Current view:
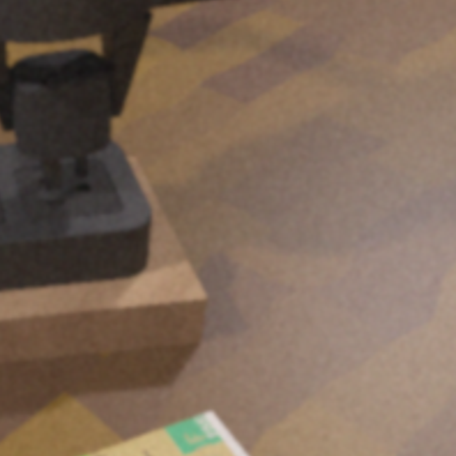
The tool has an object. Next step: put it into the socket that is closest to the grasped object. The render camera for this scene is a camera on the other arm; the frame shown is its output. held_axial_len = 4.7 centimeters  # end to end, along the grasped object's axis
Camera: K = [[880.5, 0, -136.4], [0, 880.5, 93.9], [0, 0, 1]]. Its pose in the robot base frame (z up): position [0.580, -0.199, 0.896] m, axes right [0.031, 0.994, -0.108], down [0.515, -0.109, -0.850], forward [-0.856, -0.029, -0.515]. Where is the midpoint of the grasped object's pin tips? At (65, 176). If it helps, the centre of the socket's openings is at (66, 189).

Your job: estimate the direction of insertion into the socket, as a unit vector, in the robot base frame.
[0.00, 0.00, -1.00]
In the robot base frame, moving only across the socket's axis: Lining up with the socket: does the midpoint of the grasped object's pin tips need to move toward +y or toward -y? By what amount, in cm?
-y, 0.02 cm
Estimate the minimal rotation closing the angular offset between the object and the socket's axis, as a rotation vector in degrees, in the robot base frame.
[-4, 0, 0]
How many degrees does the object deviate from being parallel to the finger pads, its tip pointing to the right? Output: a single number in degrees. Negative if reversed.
0.0
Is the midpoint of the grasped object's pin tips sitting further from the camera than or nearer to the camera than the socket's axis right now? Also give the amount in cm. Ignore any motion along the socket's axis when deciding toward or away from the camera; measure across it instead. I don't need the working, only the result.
Further, 0.25 cm
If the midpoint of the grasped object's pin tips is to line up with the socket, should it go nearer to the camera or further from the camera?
Nearer
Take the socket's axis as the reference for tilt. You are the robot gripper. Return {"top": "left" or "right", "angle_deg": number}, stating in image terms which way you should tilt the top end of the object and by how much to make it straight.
{"top": "right", "angle_deg": 3.9}
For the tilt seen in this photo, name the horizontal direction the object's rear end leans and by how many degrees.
Left, 3.9°
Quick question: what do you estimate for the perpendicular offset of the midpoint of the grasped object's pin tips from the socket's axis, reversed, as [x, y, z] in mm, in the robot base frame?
[2.6, -0.2, 0.0]
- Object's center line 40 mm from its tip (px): (58, 83)
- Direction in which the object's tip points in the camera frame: [0.18, 0.84, 0.51]
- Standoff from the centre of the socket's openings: 0.36 cm
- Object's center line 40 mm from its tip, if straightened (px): (66, 82)
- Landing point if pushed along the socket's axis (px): (65, 184)
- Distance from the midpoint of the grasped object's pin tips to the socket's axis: 0.26 cm
